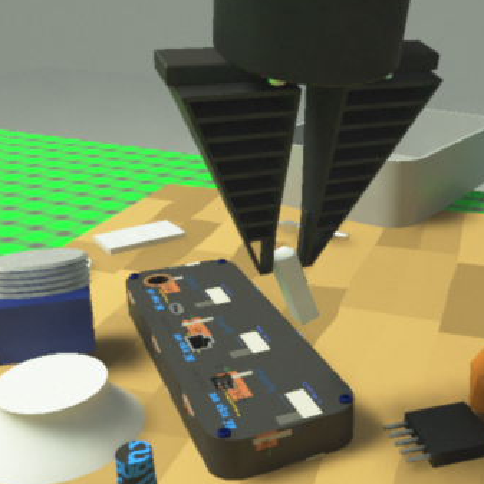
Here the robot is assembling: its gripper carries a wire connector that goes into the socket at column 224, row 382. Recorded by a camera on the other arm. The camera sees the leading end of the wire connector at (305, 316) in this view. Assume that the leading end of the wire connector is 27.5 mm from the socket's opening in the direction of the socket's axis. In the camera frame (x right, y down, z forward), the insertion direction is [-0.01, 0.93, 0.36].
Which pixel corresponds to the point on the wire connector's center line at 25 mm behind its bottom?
(282, 258)

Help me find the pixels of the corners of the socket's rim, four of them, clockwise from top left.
(209, 378), (229, 373), (238, 387), (218, 392)

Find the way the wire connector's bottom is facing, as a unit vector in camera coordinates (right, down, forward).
[0.32, 0.88, 0.35]

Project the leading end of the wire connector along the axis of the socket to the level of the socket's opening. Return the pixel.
(305, 380)

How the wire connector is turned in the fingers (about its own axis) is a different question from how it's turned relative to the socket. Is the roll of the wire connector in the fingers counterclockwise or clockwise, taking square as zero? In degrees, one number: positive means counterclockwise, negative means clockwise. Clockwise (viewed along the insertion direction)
-1

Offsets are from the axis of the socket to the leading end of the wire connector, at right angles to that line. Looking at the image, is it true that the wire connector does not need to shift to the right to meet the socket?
Yes

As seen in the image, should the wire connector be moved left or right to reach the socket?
Left

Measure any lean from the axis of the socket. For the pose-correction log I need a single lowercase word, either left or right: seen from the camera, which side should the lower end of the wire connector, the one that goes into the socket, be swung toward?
left
